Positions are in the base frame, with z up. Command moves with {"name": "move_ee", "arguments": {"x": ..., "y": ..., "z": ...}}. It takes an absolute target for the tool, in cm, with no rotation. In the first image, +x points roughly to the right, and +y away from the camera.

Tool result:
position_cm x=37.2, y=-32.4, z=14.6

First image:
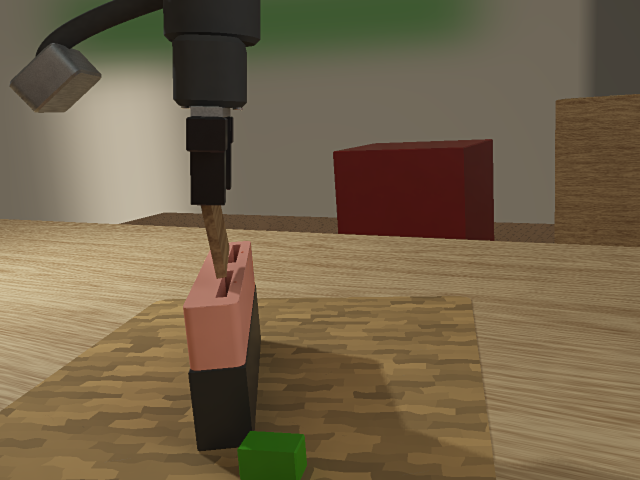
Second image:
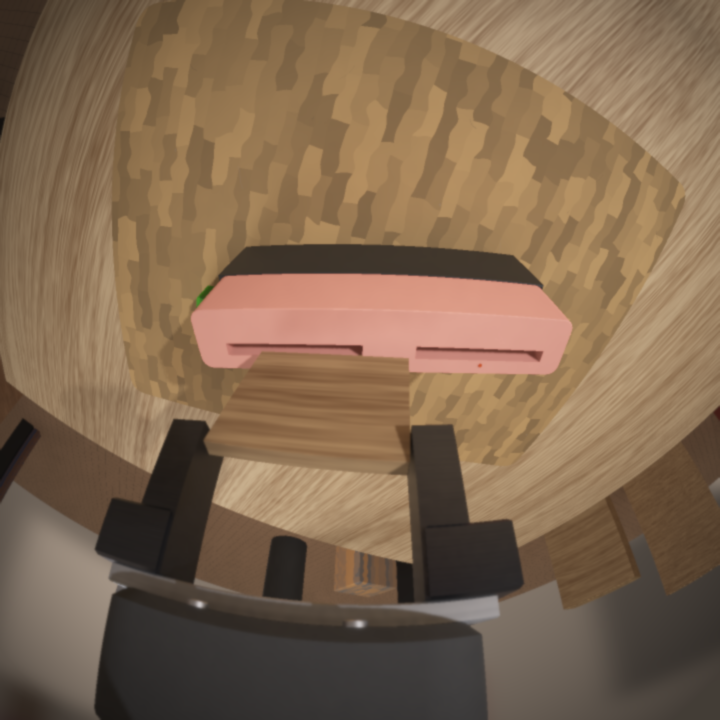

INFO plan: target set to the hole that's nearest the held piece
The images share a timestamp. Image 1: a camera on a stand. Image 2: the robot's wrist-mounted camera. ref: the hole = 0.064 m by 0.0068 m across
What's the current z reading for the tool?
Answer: 14.6 cm
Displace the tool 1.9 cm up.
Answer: {"name": "move_ee", "arguments": {"x": 37.2, "y": -32.4, "z": 16.5}}
